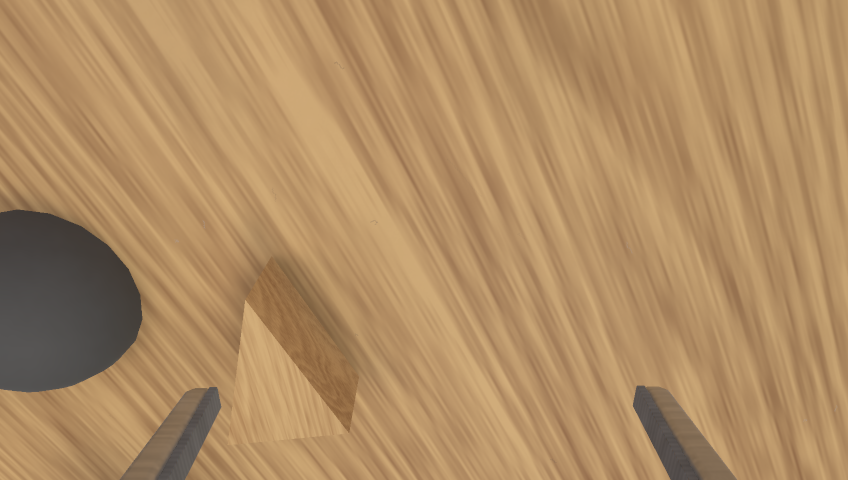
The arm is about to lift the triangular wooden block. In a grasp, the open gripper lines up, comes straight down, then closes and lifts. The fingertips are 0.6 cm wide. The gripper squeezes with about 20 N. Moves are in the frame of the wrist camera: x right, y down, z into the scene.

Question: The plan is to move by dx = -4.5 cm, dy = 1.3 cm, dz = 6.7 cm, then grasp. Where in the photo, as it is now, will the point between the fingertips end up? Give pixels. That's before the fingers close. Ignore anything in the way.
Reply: [299, 378]

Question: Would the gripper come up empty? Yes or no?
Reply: No

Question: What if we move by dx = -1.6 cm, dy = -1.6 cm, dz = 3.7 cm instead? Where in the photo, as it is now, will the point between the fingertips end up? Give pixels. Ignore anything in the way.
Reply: [372, 307]

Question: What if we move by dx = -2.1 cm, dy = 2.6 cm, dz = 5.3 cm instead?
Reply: [362, 426]

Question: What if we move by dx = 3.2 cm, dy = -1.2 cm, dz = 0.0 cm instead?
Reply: [563, 345]
